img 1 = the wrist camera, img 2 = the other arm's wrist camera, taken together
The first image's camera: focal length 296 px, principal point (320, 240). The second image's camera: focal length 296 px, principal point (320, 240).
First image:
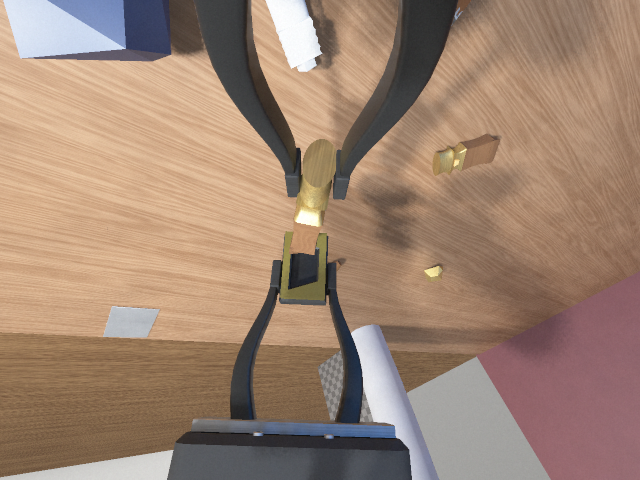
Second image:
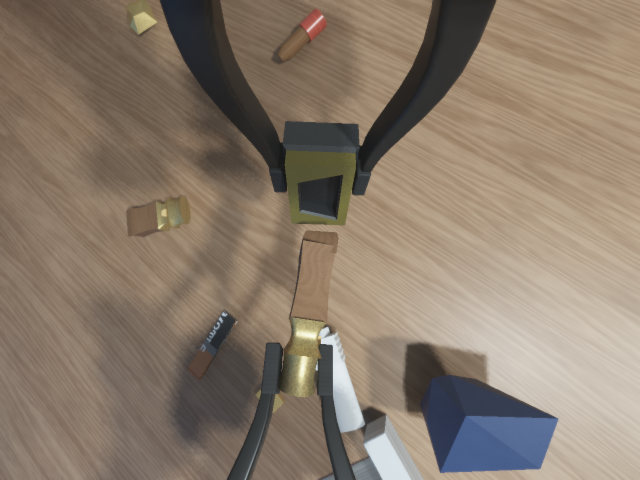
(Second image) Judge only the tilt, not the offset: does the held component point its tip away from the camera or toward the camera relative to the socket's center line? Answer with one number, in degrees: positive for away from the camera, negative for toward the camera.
-11.3
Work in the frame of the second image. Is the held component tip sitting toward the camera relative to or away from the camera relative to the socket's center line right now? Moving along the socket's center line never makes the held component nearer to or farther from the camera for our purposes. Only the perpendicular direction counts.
away
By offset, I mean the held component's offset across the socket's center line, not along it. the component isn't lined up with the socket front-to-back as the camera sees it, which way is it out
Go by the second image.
back, away from the camera
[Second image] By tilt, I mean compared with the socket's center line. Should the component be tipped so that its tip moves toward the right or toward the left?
Its tip should move toward the left.
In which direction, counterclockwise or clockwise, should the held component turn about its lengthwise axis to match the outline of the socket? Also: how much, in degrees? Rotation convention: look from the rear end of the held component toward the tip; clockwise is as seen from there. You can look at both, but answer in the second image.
counterclockwise, 6.9°
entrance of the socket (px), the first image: (304, 263)
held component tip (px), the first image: (304, 237)
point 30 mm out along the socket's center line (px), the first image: (303, 249)
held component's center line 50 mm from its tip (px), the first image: (315, 183)
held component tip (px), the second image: (318, 238)
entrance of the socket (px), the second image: (319, 199)
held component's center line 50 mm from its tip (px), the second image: (301, 351)
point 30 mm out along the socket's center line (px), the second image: (317, 260)
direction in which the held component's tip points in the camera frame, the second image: [0.14, -0.95, 0.29]
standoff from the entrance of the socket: 12.7 mm
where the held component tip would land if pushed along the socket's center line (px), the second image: (319, 215)
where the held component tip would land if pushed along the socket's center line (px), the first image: (305, 244)
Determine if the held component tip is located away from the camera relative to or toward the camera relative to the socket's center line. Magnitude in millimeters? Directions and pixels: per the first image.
away, 12.9 mm
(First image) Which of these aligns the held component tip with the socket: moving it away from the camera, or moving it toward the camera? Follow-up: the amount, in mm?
toward, 12.9 mm
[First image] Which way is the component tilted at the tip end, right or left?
Left
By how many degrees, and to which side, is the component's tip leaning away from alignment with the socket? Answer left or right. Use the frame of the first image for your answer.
7.4 degrees, left
